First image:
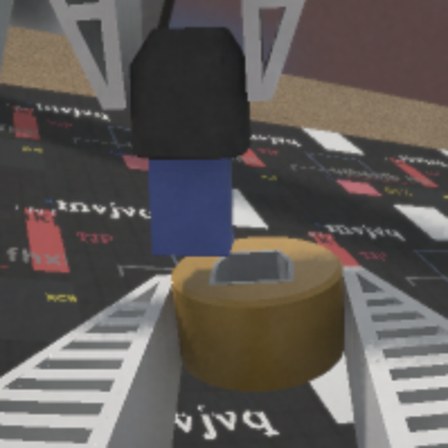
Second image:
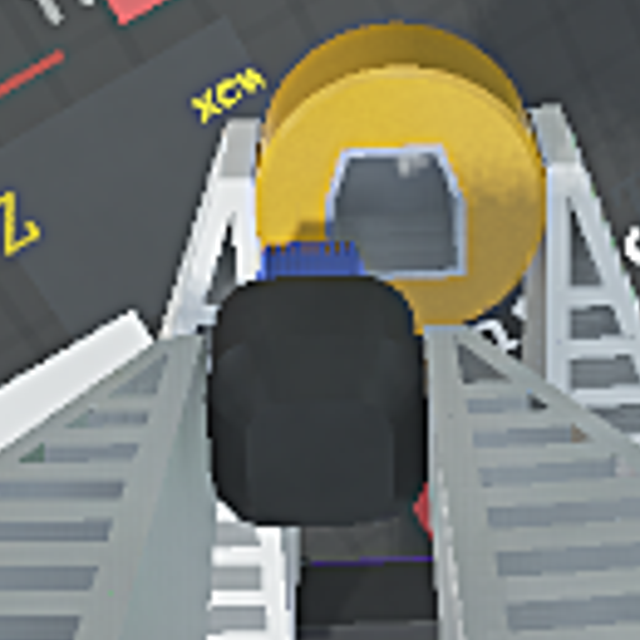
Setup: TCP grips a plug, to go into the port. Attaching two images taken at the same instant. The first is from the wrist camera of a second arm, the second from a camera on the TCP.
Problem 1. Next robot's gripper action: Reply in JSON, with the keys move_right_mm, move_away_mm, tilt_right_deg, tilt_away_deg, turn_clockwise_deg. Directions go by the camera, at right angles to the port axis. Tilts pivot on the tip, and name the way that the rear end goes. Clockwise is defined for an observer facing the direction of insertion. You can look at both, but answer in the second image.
{"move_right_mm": 9.3, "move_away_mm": -7.1, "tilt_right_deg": -2, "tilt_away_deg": 5, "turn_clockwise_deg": -1}
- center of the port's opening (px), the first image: [252, 266]
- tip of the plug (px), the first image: [196, 245]
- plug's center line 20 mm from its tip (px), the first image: [192, 135]
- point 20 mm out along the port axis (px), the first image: [245, 165]
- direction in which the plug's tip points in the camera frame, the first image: [0.00, 0.99, 0.15]
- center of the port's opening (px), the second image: [394, 214]
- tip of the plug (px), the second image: [311, 300]
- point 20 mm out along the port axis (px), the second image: [400, 292]
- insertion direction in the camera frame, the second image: [-0.04, -0.29, 0.96]
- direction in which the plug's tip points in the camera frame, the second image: [-0.08, -0.21, 0.97]
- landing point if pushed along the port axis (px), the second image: [313, 271]
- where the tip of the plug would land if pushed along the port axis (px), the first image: [200, 282]
